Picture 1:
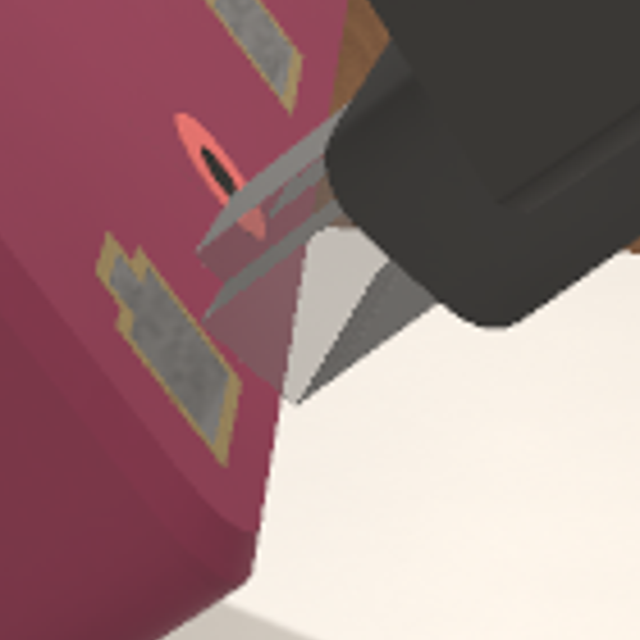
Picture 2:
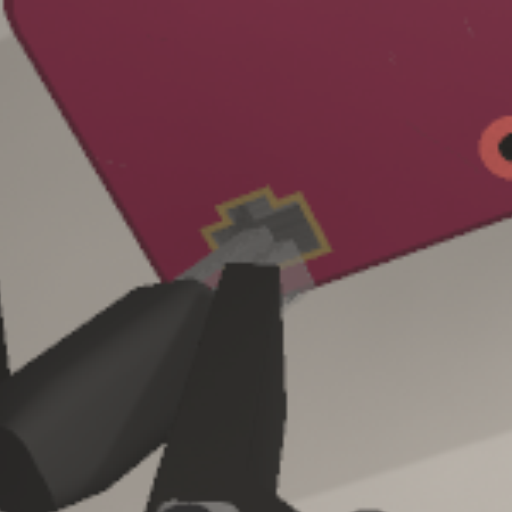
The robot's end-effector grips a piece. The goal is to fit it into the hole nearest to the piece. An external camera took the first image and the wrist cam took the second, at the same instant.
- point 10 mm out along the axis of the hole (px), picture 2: (254, 282)
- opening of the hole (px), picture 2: (266, 240)
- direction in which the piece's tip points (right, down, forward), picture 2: [0.59, -0.41, 0.70]

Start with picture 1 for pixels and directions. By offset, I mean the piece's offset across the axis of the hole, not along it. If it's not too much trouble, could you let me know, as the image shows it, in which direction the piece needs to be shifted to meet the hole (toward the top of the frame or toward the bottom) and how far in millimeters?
Toward the top of the frame, 1 mm
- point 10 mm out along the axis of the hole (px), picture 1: (338, 248)
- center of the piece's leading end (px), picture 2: (274, 267)

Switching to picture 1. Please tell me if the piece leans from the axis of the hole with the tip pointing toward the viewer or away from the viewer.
away

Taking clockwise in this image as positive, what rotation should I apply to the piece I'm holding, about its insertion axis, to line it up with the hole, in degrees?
+4°

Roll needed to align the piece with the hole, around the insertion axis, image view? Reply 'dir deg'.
cw 4
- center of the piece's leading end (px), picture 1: (288, 296)

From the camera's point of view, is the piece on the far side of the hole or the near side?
The far side
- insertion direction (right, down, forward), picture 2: [0.07, -0.42, 0.91]
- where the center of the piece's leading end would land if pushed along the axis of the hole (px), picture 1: (193, 360)
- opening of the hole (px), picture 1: (179, 355)
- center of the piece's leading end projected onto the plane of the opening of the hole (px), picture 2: (281, 242)
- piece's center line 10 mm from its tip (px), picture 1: (401, 211)
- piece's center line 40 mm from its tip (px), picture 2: (27, 453)

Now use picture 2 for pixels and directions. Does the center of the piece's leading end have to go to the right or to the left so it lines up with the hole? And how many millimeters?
left, 2 mm
